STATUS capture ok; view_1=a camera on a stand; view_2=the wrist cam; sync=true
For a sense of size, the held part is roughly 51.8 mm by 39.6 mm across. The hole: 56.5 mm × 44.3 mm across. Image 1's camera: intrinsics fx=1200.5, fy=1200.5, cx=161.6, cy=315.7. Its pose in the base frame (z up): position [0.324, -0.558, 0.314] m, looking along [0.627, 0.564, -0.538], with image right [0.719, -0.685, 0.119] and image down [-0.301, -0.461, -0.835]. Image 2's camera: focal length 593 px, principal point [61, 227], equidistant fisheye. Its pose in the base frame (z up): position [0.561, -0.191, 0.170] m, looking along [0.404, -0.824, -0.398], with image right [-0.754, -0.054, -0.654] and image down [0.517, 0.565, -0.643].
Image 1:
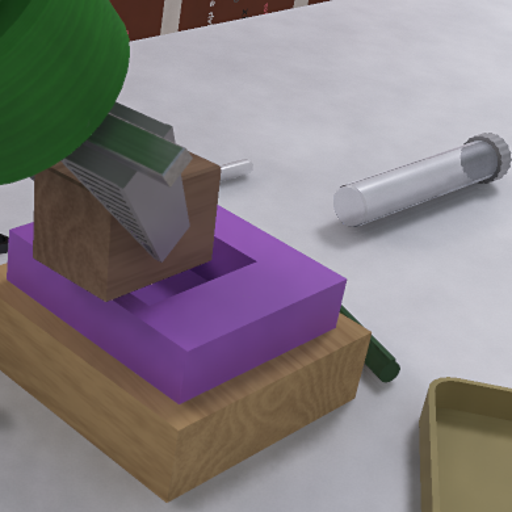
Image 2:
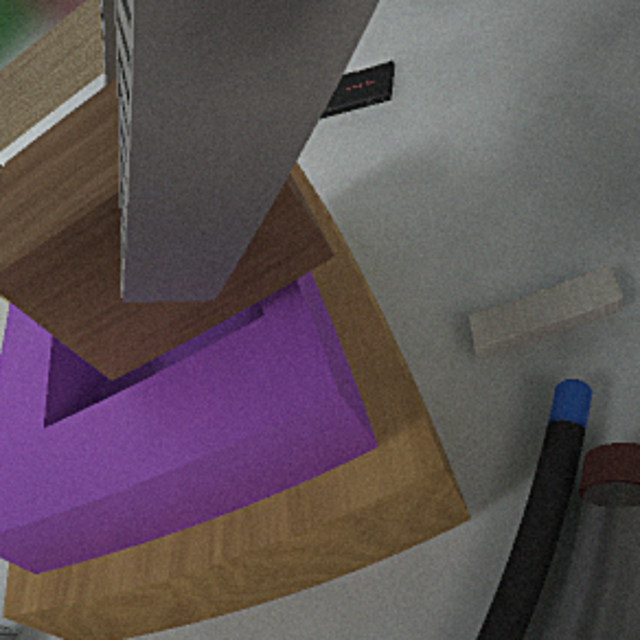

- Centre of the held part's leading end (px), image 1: [122, 261]
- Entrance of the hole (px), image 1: [163, 256]
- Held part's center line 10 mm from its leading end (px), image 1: [124, 236]
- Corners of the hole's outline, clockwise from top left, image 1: [67, 251], [176, 213], [257, 261], [148, 305]
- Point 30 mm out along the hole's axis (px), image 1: [173, 184]
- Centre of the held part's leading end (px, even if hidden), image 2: [203, 260]
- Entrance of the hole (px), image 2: [140, 307]
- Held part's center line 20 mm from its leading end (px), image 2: [150, 202]
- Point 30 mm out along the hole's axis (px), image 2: [55, 225]
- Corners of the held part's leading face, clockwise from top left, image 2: [109, 261], [275, 154], [330, 258], [117, 377]
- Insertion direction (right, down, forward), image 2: [0.65, 0.64, 0.40]
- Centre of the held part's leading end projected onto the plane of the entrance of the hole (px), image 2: [211, 270]
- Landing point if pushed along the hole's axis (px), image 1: [122, 269]
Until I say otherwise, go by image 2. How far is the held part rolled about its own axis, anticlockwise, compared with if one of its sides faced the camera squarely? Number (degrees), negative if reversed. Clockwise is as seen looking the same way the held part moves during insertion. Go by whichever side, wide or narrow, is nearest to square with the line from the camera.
-18
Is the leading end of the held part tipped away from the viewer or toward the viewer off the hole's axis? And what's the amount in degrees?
3 deg away
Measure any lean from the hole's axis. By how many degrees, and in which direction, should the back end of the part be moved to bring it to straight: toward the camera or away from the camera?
3°, away from the camera
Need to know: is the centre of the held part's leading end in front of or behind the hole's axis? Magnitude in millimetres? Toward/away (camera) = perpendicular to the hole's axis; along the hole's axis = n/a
8.7 mm in front
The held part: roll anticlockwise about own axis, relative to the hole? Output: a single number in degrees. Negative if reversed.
0
